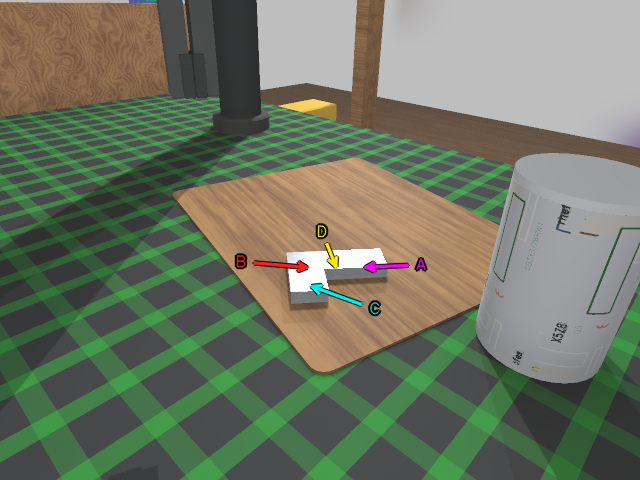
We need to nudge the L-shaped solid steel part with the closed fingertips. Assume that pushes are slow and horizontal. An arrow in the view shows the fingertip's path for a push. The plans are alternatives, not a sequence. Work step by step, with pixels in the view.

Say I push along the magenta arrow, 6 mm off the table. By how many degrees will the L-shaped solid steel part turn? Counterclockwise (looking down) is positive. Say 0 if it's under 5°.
Center of mass: (329, 269)
Path: (407, 265) to (366, 267)
The line of the push goes through the center of mass.
That leaves almost no lever to turn it.
Answer: 0

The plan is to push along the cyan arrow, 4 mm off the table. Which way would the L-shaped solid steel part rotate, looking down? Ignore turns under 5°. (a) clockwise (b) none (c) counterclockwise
Center of mass: (329, 269)
Path: (360, 304) to (312, 286)
Looking along the push, its line passes 24 mm left of the center of mass.
Pushing on the left turns it clockwise.
Answer: a
